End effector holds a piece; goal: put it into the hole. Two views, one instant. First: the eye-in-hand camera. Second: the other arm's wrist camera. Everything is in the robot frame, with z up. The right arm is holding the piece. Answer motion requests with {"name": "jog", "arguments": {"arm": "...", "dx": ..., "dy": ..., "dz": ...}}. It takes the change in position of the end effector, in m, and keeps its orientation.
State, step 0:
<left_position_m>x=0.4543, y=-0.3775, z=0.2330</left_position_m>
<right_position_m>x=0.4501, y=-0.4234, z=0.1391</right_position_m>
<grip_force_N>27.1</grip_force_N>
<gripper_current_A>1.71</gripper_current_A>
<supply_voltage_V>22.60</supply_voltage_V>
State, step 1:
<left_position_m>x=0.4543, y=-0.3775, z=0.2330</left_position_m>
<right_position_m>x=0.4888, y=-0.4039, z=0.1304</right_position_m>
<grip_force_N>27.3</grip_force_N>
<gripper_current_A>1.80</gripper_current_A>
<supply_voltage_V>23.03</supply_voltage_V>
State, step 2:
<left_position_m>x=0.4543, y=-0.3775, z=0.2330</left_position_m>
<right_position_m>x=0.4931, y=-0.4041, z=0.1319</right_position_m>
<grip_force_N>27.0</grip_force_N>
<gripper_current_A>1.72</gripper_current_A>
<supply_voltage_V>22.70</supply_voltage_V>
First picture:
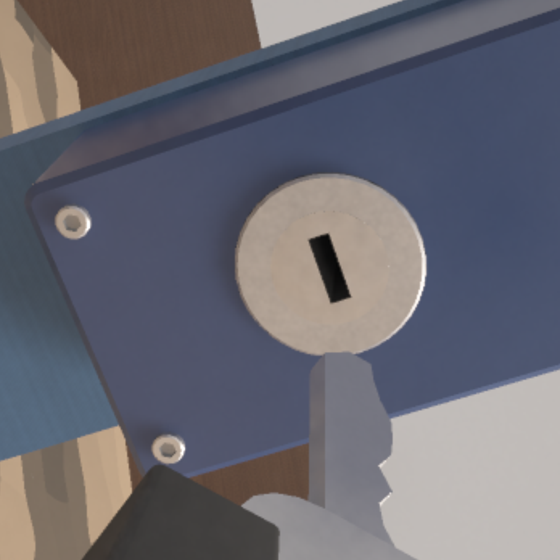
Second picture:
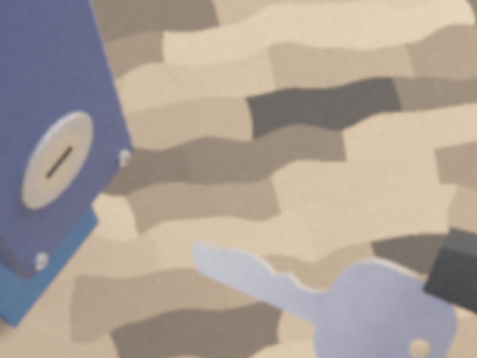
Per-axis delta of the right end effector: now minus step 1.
x=0.0043, y=-0.0002, z=0.0015
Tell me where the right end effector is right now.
x=0.4931, y=-0.4041, z=0.1319
